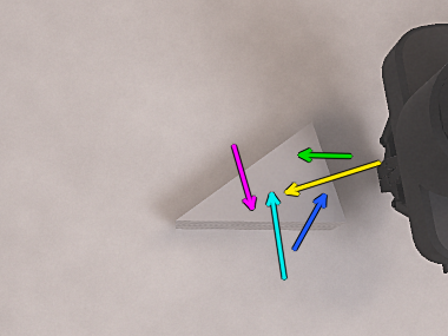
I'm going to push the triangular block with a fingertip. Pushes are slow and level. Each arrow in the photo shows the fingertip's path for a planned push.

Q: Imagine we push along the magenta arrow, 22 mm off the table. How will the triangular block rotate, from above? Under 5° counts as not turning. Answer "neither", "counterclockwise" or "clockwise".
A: counterclockwise
